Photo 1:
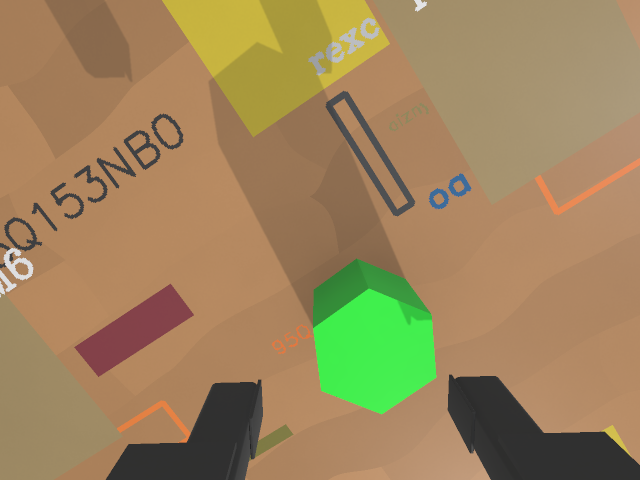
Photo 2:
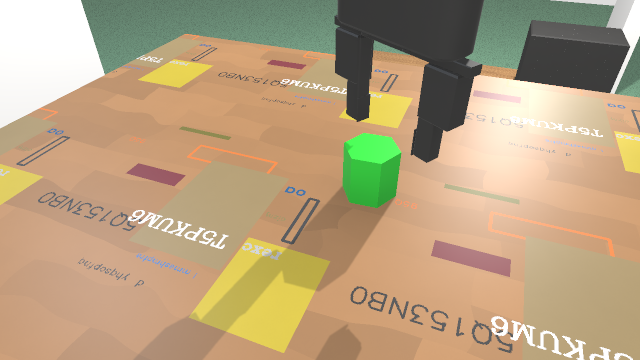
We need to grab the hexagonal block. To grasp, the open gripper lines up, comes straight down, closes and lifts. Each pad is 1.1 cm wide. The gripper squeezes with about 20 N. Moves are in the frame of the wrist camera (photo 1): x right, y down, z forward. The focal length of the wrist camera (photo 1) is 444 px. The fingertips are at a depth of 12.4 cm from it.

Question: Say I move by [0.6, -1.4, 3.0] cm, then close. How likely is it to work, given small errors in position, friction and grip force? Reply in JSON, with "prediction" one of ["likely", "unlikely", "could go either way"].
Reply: {"prediction": "likely"}
